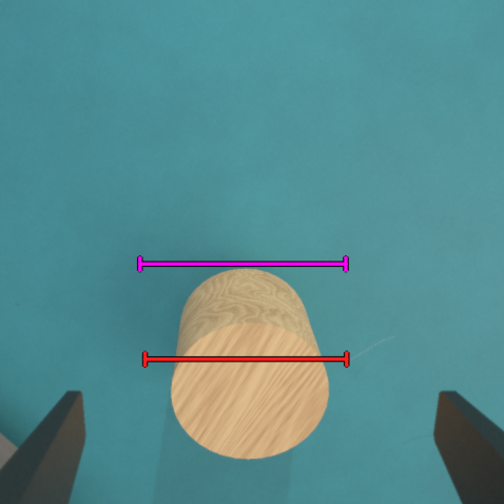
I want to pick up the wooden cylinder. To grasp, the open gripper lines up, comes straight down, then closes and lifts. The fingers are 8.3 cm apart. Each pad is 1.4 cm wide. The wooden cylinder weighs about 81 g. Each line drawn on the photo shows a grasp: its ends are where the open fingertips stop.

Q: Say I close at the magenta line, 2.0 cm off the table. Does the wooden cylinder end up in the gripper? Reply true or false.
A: false
